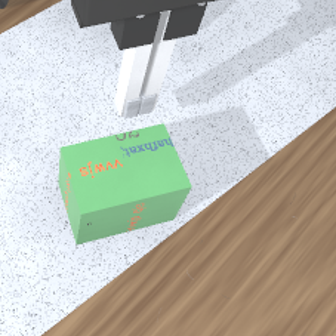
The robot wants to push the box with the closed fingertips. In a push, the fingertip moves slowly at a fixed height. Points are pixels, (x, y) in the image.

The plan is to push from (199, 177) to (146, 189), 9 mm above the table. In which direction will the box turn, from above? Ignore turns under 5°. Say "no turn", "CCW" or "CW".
no turn
